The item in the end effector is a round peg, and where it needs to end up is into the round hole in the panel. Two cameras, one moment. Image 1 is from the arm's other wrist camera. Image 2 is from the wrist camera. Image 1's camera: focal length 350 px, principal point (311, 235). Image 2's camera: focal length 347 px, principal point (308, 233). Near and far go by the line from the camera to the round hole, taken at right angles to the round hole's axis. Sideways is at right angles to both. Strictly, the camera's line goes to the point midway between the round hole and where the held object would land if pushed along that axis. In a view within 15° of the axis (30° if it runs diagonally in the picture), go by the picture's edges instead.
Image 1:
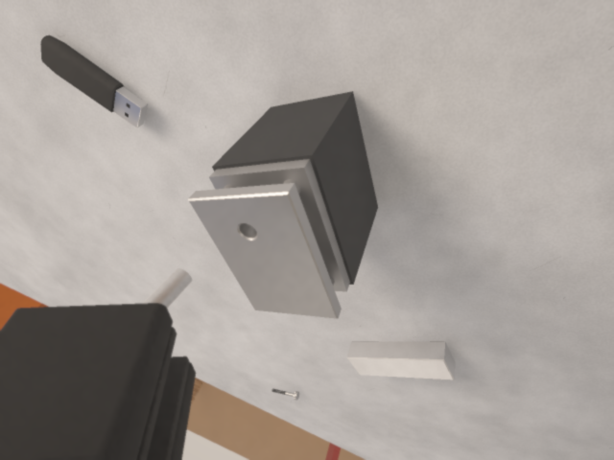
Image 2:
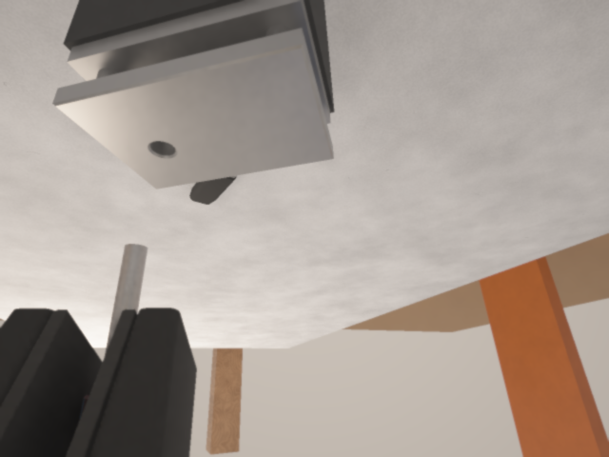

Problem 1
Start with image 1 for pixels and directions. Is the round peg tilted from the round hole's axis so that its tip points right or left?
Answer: right
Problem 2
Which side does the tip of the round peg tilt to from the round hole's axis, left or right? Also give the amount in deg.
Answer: right, 5.5 deg
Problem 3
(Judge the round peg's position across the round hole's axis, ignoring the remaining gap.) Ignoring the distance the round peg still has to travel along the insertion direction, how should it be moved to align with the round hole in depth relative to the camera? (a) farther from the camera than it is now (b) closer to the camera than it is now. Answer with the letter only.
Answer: a
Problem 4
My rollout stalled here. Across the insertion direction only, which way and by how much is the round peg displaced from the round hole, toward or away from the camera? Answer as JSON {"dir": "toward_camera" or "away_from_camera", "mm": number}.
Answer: {"dir": "toward_camera", "mm": 0.7}
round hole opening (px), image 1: (247, 231)
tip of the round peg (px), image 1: (183, 275)
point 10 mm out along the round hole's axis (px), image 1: (229, 257)
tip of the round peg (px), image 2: (136, 247)
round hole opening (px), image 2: (162, 150)
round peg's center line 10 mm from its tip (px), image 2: (128, 295)
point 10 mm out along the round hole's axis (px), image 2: (156, 189)
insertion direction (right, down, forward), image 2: [-0.04, -0.91, 0.41]
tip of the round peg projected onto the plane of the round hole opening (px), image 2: (151, 162)
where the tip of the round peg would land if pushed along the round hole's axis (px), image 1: (229, 217)
